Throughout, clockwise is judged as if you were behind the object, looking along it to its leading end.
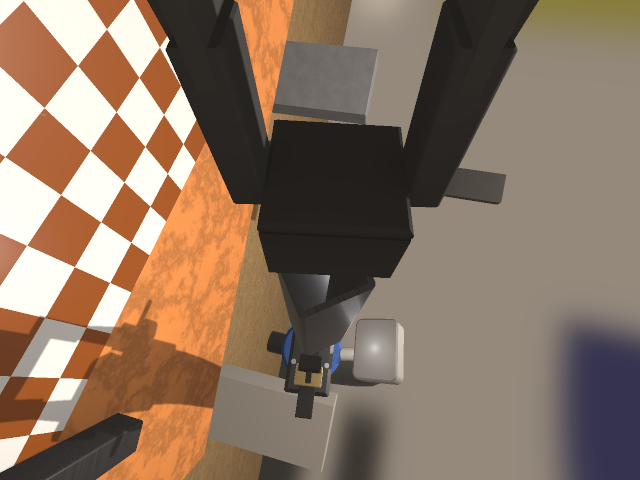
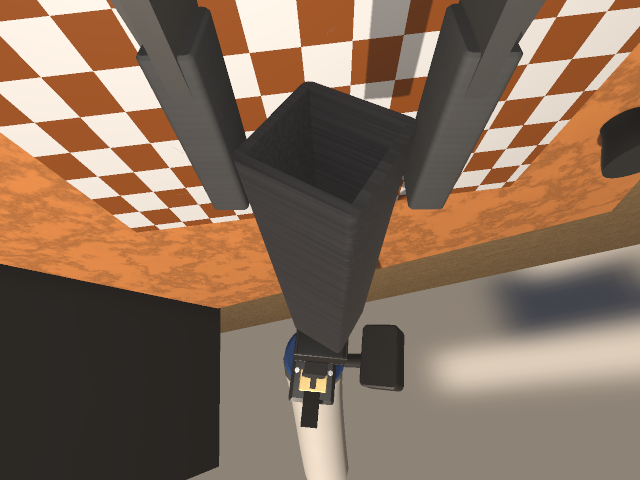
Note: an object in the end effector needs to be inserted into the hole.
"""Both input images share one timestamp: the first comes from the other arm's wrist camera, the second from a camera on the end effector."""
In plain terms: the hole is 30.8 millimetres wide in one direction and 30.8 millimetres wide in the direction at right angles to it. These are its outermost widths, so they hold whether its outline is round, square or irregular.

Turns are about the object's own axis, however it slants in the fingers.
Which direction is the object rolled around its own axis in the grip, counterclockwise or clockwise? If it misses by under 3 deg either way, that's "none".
Clockwise
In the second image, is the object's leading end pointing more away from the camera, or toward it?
Away
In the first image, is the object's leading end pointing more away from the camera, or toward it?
Toward
